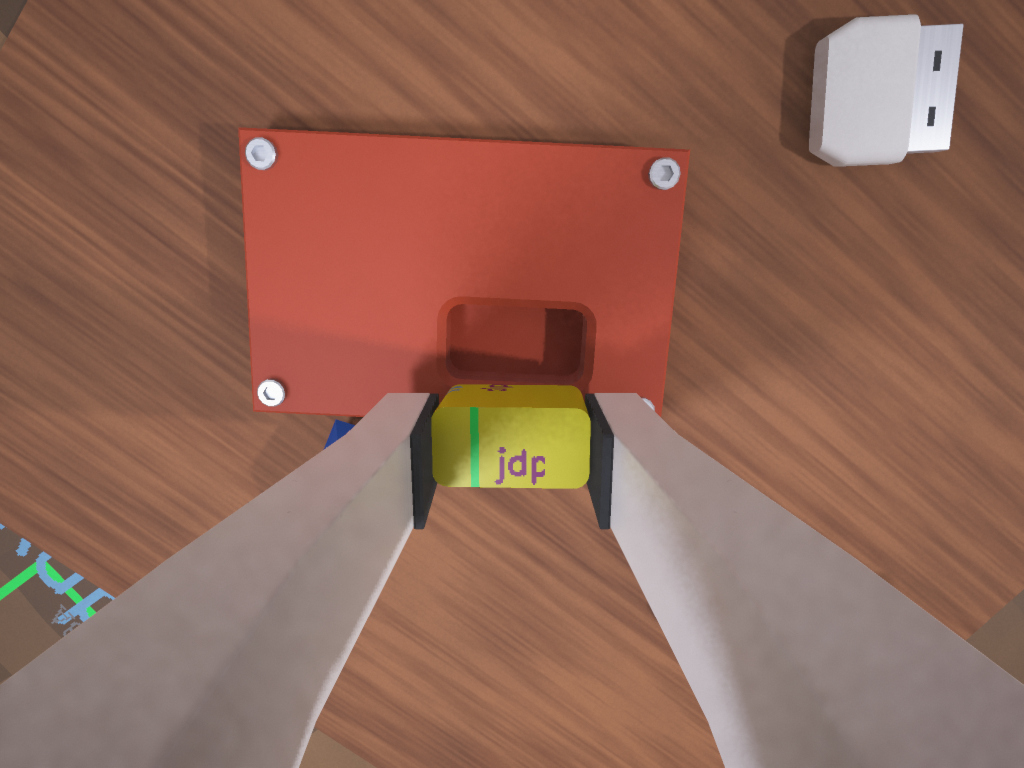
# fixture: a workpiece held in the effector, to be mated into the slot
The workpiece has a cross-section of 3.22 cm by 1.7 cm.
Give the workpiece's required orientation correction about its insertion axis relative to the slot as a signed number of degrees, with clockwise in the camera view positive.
3°

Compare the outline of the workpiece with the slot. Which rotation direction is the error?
Counterclockwise
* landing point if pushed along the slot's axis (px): [514, 417]
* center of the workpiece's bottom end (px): [514, 419]
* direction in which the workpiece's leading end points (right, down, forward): [0.04, -0.19, 0.98]

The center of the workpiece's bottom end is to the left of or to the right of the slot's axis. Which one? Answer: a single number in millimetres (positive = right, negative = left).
-0.2

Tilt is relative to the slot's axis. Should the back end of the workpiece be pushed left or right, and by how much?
Right, 2°

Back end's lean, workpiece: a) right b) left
b
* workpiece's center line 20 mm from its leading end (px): [511, 443]

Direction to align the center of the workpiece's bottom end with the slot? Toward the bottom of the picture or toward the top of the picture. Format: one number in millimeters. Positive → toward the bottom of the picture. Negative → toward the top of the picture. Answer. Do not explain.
-17.5

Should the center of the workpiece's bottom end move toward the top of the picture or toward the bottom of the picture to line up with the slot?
up
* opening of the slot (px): [515, 346]

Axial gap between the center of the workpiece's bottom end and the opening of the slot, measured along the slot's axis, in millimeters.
Can't tell exactly when looking along the axis: probably 0 to 13 mm. A look from the side would help.
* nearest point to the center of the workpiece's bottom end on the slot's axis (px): [515, 347]
